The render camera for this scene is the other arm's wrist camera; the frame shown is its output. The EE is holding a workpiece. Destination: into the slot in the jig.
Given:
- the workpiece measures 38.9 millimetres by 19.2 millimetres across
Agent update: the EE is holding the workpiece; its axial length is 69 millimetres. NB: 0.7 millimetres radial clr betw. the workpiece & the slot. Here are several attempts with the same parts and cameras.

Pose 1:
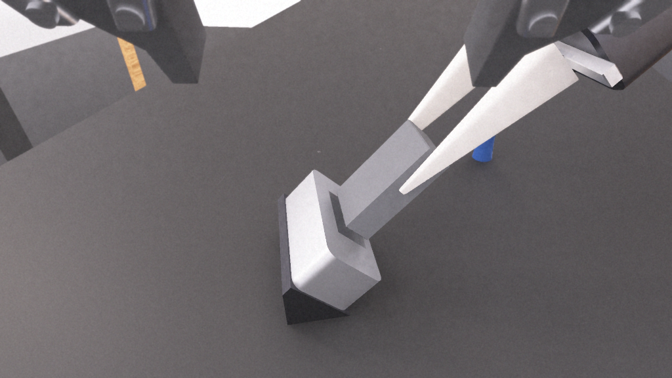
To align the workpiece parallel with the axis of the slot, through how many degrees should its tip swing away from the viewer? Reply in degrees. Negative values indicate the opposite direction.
0
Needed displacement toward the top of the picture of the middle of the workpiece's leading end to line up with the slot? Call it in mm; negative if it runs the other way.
0.0
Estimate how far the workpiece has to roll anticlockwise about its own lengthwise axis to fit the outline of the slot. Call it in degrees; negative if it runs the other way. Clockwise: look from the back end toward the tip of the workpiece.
0
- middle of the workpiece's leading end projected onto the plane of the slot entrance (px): (346, 218)
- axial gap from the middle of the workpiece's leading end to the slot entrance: 4.0 mm

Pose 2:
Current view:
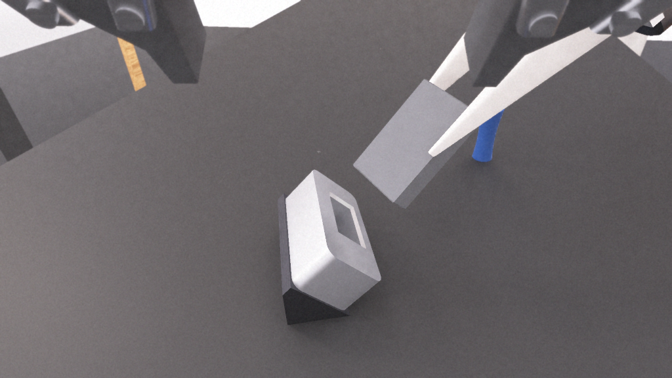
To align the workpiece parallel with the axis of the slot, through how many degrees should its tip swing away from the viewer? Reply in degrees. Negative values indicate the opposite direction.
+10
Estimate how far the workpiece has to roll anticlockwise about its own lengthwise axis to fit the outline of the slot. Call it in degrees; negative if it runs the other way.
-28
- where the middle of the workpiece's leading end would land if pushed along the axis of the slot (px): (344, 219)
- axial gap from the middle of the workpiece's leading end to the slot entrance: 31.6 mm

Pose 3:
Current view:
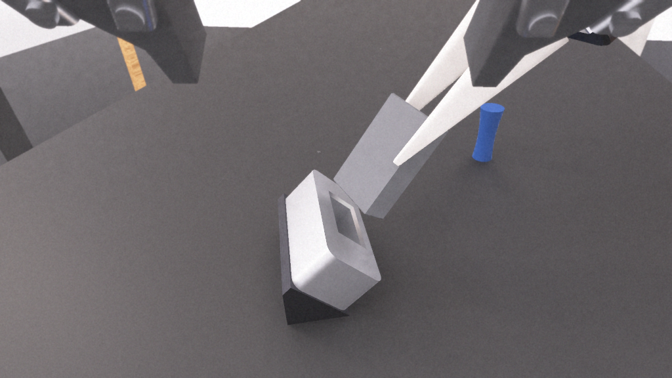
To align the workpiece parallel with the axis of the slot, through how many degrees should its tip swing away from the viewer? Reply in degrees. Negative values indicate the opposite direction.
+3
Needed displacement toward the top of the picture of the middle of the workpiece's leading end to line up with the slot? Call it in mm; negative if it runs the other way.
-4.5
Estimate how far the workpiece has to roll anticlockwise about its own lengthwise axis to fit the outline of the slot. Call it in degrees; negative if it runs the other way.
-21
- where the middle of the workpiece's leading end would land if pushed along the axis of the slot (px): (343, 212)
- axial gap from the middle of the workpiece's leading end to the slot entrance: 13.5 mm

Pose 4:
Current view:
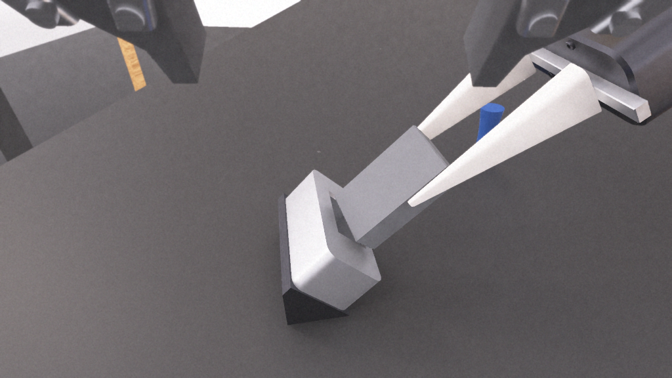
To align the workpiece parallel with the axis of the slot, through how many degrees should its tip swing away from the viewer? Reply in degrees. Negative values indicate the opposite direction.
+2
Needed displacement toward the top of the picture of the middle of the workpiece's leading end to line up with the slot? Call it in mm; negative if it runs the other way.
+4.9
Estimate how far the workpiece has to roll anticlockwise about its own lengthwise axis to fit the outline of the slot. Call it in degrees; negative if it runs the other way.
-16
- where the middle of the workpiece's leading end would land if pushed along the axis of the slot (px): (348, 226)
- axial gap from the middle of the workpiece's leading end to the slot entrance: 4.3 mm

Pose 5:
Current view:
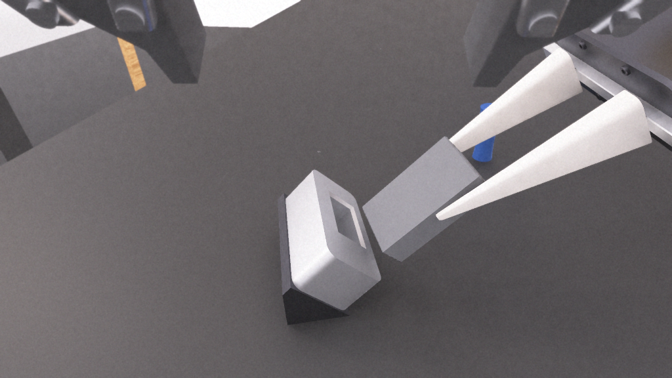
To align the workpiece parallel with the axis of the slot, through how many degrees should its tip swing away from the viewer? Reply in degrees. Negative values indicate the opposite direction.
+2
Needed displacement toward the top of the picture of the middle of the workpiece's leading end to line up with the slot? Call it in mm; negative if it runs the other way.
+22.2
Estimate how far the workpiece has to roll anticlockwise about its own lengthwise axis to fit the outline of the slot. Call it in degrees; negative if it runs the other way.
-10
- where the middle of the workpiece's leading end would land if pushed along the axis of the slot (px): (366, 246)
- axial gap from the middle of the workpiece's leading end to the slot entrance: 12.5 mm

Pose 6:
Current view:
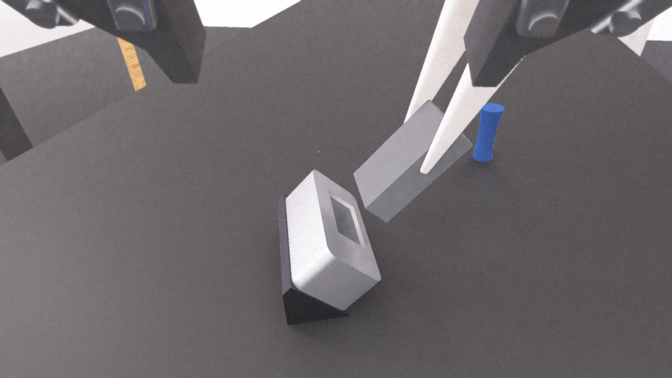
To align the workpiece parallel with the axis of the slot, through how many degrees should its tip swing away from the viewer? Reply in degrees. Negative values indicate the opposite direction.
0
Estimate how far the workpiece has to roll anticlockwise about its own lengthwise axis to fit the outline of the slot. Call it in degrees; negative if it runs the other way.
0
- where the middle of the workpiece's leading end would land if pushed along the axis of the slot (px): (346, 218)
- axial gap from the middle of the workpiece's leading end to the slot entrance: 21.0 mm

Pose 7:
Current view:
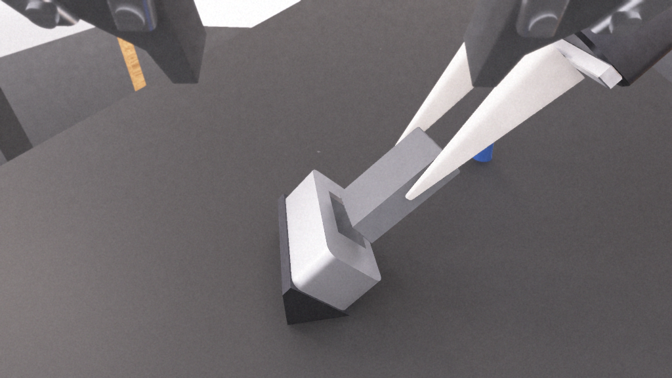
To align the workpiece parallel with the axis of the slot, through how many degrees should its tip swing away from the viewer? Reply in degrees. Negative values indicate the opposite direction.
+8
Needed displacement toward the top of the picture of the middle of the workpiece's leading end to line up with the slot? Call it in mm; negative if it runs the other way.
+3.1
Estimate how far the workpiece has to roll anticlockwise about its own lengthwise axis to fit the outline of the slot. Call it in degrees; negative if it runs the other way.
+1
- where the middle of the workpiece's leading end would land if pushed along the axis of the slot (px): (348, 223)
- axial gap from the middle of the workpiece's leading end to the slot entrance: 5.8 mm

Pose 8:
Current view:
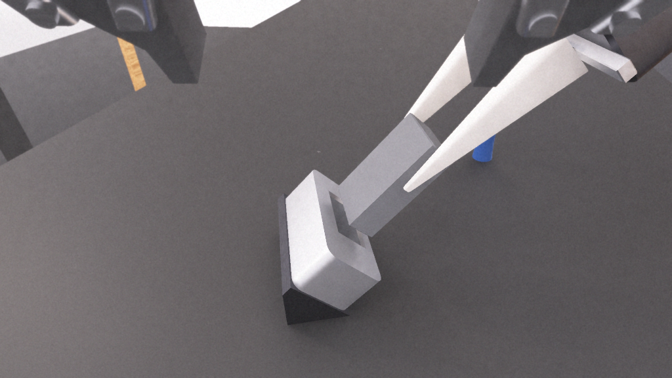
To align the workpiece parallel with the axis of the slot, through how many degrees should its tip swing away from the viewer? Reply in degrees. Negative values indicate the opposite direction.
-2
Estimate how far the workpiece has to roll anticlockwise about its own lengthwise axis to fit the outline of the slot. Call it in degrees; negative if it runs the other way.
-3
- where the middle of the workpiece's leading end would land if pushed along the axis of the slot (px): (345, 219)
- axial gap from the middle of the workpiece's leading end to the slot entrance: 8.1 mm
